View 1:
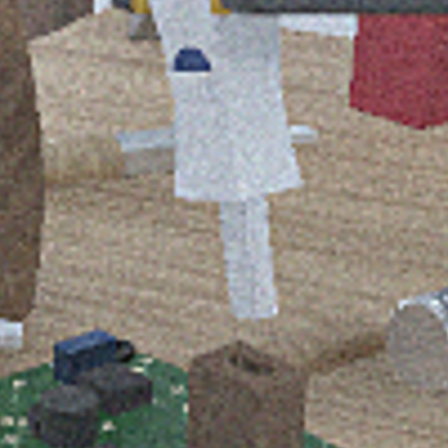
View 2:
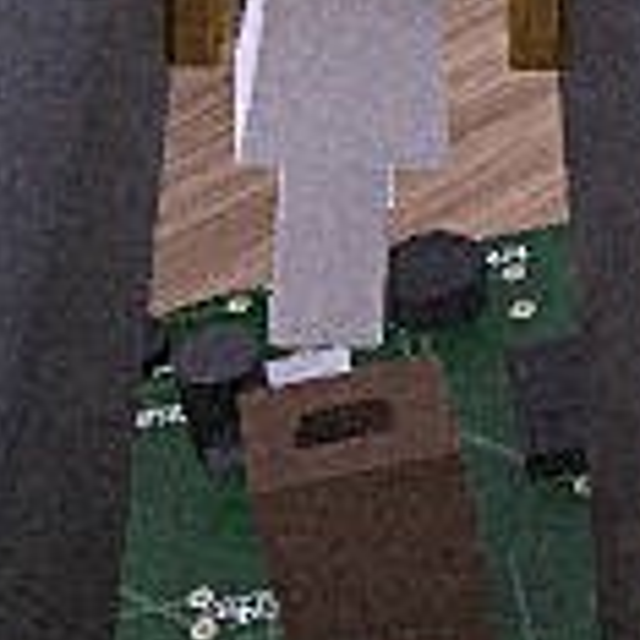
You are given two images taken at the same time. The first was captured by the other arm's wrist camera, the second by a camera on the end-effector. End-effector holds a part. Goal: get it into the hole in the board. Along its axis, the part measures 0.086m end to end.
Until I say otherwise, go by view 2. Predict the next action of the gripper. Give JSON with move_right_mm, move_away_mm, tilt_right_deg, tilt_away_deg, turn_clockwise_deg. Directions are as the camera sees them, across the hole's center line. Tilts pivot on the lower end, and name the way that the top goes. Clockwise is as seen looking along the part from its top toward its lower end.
{"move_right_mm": 0.0, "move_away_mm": 0.0, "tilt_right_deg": -14, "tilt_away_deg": 1, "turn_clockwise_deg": -3}

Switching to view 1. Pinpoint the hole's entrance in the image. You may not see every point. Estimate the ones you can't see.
(248, 365)

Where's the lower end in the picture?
(252, 315)

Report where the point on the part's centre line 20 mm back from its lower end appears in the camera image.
(233, 149)

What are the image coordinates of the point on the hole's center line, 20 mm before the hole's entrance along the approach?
(258, 211)

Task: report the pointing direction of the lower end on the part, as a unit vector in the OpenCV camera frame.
[0.11, 0.92, 0.38]

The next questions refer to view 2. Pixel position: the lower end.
(324, 331)

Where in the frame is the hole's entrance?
(345, 421)

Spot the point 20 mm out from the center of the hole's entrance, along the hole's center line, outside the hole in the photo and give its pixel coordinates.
(280, 146)

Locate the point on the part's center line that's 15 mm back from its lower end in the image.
(340, 113)

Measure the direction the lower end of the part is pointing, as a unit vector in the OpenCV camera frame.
[-0.06, 0.89, 0.45]

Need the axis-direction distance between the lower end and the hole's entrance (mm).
7 mm

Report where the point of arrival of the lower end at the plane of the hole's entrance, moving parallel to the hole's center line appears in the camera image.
(346, 422)

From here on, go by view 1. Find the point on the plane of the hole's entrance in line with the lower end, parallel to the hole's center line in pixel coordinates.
(249, 365)
